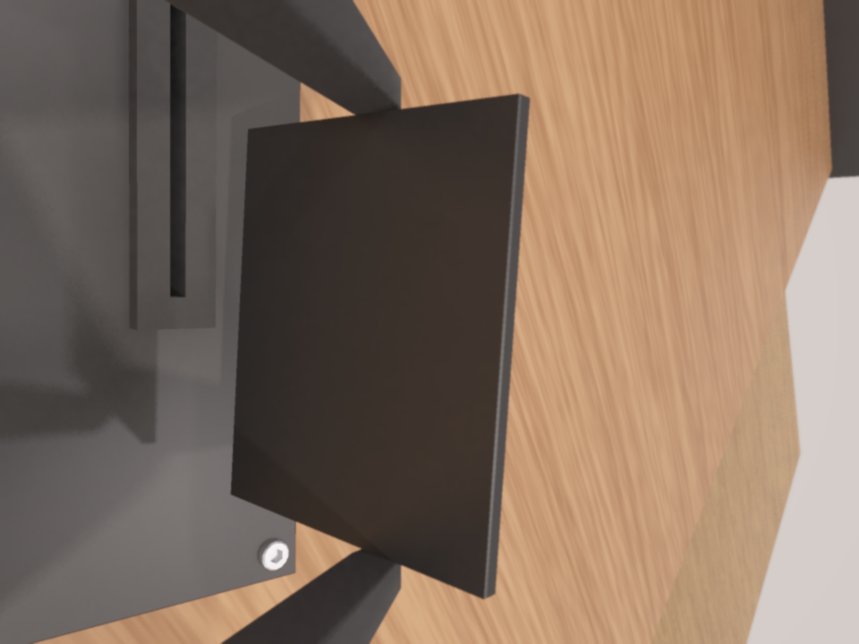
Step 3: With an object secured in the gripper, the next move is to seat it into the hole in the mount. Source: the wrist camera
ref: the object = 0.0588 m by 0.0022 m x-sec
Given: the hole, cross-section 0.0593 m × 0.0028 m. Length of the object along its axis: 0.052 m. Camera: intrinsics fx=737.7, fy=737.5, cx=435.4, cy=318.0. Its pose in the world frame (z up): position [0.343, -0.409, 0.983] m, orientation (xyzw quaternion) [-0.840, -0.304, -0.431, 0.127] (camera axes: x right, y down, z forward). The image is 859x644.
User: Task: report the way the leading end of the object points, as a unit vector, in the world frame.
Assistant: [0.03, 0.07, -1.00]
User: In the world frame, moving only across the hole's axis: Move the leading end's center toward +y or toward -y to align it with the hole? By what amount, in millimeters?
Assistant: +y, 21 mm
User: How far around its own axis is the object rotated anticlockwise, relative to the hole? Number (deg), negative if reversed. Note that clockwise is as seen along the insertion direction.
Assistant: -2
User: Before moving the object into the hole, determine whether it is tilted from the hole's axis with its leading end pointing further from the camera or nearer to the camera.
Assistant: Nearer
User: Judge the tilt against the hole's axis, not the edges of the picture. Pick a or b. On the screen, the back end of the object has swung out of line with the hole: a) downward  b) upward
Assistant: a
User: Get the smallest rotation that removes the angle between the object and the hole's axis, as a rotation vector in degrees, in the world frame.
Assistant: [5, -9, 0]
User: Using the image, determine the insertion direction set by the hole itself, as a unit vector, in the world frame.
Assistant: [0.18, 0.15, -0.97]
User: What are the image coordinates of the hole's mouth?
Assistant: [178, 124]
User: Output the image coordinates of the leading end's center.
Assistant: [244, 314]
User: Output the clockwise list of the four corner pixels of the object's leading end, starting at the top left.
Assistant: [247, 131], [258, 133], [241, 489], [229, 492]
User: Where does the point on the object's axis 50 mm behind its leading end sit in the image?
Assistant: [496, 349]
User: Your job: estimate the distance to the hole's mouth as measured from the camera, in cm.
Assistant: 13.8 cm
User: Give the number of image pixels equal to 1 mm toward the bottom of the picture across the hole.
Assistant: 6.1
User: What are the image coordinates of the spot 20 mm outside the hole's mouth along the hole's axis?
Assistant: [227, 104]
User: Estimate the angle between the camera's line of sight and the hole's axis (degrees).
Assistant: 23°
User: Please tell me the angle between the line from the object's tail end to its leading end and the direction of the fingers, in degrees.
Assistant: 67°
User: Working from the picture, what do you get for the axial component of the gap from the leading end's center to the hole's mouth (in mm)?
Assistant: 16 mm
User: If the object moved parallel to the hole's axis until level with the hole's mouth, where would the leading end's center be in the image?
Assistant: [205, 309]
